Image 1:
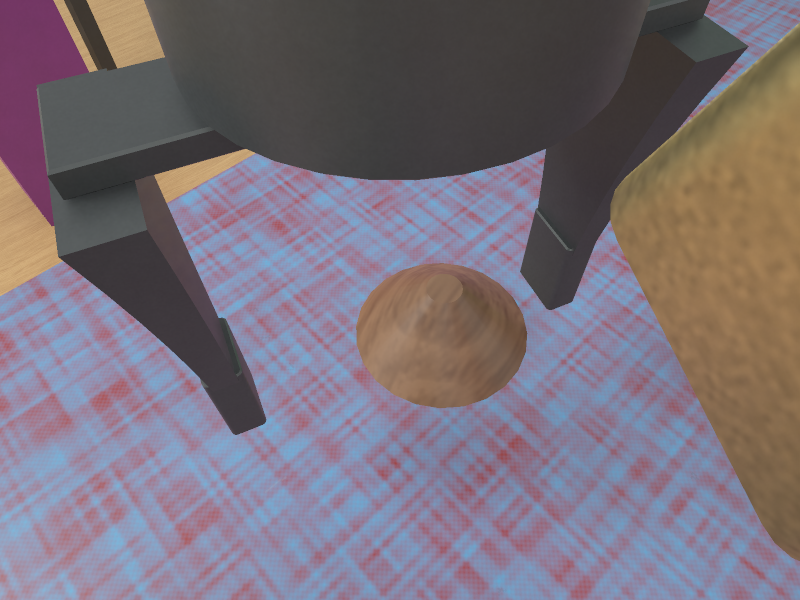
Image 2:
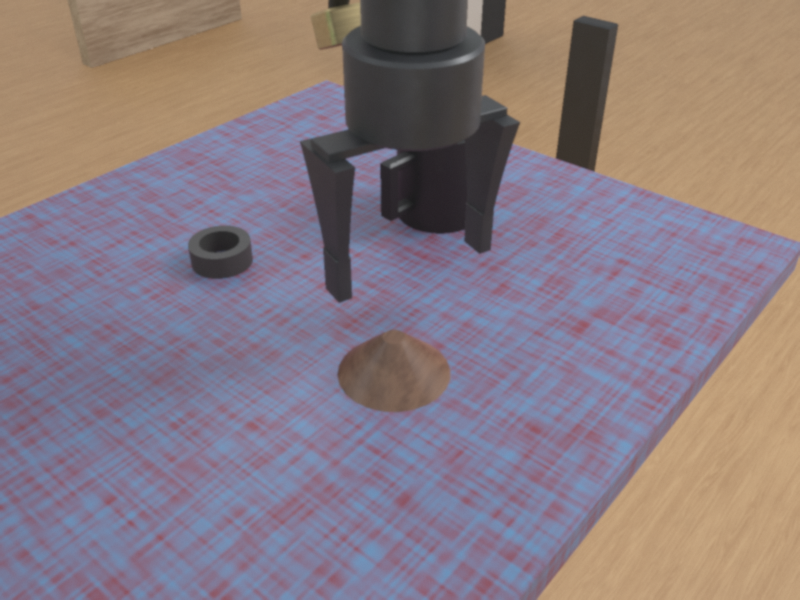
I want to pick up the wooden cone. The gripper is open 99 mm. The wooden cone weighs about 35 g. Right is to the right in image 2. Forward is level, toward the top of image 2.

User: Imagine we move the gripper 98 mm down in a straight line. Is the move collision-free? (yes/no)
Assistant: no
